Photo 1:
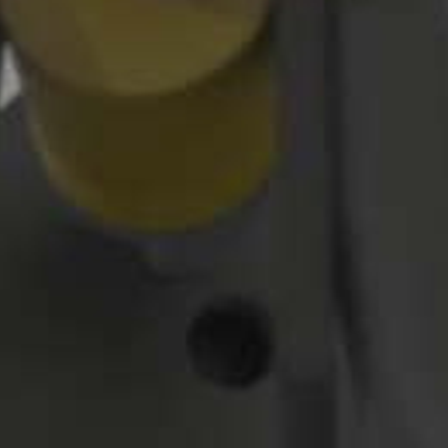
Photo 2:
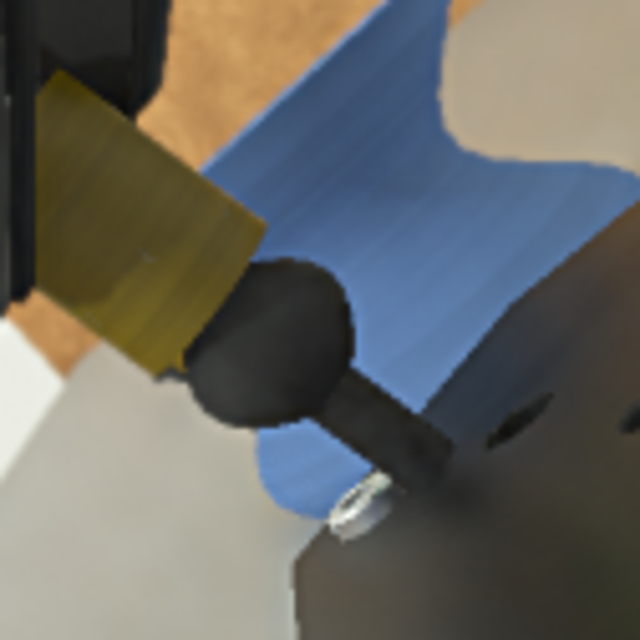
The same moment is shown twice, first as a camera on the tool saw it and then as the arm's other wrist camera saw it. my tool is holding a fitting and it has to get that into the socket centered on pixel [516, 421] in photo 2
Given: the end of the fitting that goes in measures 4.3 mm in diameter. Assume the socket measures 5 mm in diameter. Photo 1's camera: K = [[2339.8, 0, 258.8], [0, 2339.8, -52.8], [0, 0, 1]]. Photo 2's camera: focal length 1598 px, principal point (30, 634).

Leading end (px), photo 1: (181, 238)
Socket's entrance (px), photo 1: (234, 341)
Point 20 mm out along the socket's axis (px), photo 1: (301, 253)
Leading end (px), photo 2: (432, 468)
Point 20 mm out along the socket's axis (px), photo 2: (310, 178)
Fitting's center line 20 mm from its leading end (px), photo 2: (186, 284)
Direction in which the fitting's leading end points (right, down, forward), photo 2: [0.81, 0.57, 0.15]
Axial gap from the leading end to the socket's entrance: 1 mm
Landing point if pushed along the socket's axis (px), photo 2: (437, 474)
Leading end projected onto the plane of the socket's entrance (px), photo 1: (179, 241)

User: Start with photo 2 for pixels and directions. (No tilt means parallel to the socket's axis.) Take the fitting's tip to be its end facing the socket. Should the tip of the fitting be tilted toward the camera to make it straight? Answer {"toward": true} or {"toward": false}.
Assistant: {"toward": true}

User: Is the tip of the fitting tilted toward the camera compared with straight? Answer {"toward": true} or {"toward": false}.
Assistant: {"toward": false}

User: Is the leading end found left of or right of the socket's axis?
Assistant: Left

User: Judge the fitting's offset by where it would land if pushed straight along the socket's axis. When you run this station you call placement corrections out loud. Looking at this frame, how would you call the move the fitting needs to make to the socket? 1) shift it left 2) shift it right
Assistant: 2

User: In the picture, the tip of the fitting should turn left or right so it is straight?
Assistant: left

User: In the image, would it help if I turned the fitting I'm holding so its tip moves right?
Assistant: No

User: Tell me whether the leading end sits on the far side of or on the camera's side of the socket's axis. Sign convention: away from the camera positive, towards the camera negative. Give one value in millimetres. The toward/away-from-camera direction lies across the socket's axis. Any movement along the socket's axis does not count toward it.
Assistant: 2

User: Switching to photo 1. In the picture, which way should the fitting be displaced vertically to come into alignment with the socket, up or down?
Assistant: Down

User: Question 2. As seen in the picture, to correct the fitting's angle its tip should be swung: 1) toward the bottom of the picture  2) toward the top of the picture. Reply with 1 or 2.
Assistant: 2
